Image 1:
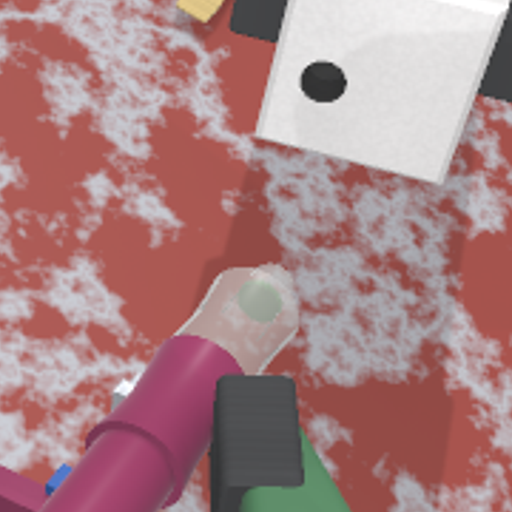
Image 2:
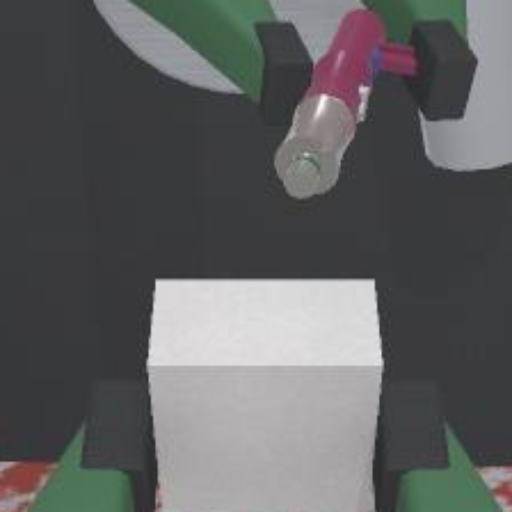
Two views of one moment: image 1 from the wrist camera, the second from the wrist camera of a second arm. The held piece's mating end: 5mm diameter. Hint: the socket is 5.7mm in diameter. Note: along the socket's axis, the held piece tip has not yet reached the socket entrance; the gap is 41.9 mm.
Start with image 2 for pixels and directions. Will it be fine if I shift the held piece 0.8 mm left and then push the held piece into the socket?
No. That move goes the wrong way. Swing the held piece's back end 14° left, pivoting on its tip. Shift the held piece 0.8 mm right. Then push it straight in.
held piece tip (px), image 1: (274, 282)
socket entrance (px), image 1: (323, 82)
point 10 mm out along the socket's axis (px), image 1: (311, 123)
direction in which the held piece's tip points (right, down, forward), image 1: [0.49, -0.61, 0.62]
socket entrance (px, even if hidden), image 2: (311, 369)
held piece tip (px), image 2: (299, 185)
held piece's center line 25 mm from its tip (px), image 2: (332, 103)
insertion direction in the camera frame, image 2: [0.00, 0.74, -0.67]
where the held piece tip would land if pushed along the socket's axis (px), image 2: (305, 370)
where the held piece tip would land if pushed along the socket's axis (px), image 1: (328, 85)
